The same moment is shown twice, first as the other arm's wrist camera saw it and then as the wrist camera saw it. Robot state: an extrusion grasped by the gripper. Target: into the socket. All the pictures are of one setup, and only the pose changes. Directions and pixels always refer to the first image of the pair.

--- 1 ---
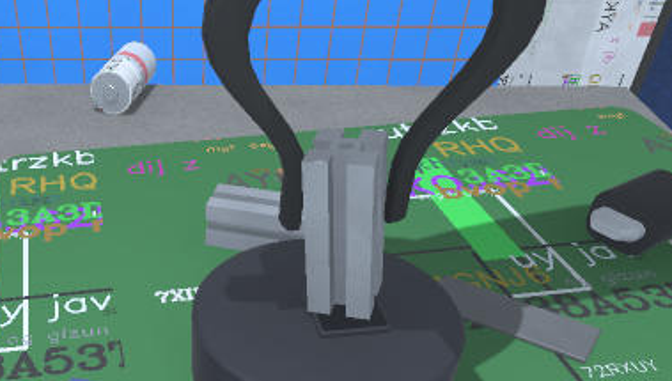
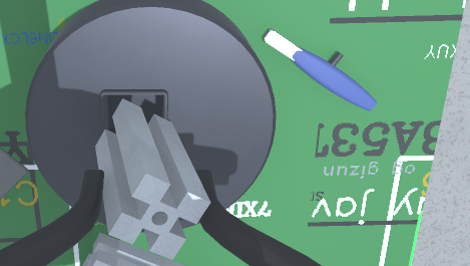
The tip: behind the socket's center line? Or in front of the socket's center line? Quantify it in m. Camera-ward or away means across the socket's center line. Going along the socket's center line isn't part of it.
0.0030 m behind
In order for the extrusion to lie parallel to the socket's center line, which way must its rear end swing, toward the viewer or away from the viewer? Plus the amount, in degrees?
4° away
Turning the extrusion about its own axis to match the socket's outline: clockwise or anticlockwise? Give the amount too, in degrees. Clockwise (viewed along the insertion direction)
30° anticlockwise
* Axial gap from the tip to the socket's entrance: 0.0025 m

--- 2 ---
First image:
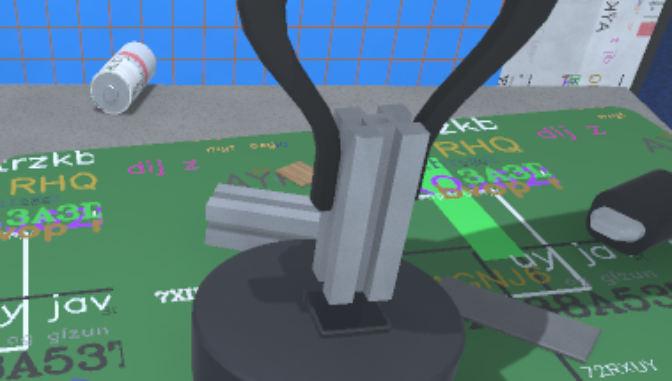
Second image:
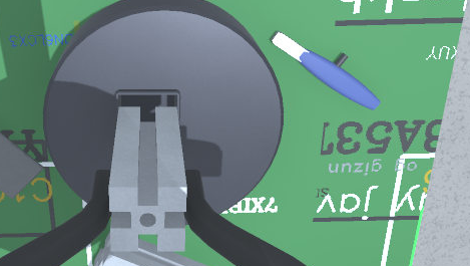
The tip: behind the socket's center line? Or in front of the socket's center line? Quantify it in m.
0.0000 m
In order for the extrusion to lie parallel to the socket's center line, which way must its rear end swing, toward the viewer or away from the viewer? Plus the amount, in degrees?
0°
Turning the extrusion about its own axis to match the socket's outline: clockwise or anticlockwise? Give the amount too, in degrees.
0°
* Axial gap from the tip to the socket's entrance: 0.0100 m

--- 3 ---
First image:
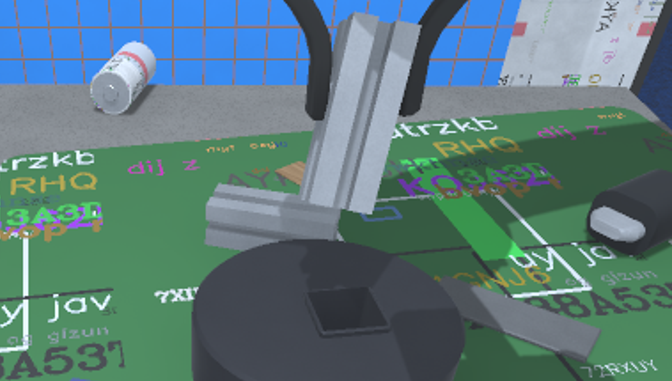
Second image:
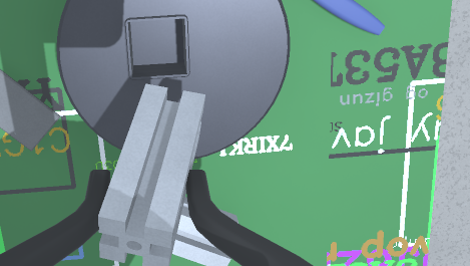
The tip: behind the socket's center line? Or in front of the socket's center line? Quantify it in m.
0.0130 m behind
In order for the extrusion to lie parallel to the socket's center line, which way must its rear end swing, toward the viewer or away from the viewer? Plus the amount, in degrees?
27° toward
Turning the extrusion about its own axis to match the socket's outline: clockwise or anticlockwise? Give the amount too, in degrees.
9° anticlockwise
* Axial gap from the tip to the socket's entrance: 0.0299 m

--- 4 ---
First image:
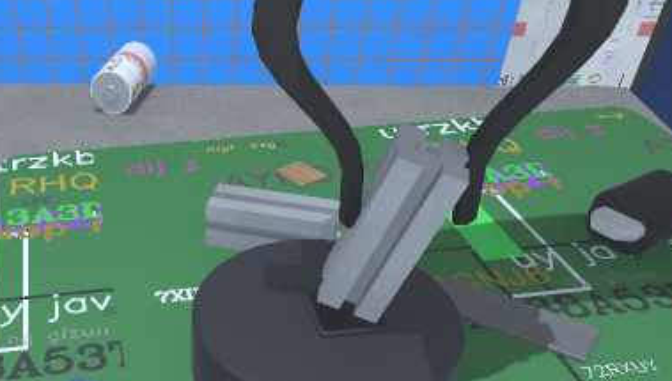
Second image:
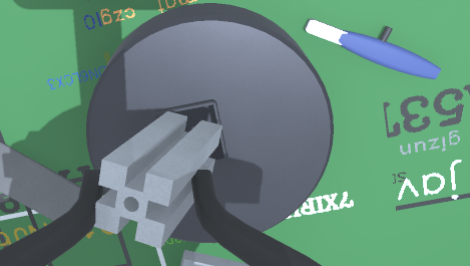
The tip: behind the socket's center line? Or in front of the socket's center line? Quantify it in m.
0.0002 m behind
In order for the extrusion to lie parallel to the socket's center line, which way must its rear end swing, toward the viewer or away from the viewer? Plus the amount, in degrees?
3° away
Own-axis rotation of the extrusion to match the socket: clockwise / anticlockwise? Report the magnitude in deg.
22° anticlockwise
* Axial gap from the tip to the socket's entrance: 0.0063 m
